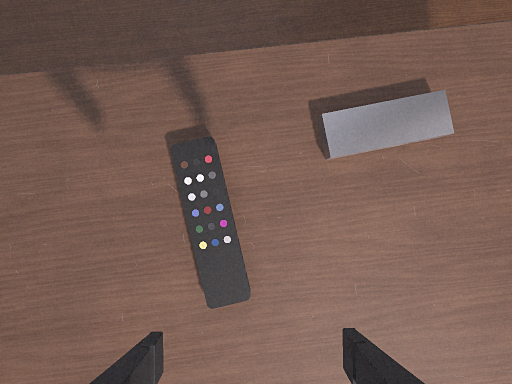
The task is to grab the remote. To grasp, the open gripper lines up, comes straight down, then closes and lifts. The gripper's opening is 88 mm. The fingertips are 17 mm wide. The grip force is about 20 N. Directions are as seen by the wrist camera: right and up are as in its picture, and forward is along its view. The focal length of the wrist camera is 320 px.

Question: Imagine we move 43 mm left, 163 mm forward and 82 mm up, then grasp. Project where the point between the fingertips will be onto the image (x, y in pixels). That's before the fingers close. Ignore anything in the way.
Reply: (211, 187)

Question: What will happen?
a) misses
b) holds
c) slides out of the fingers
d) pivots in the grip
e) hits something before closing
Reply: b

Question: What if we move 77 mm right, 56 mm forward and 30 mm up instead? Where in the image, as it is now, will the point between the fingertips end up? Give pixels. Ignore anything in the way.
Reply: (369, 264)

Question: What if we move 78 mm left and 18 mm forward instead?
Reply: (111, 334)
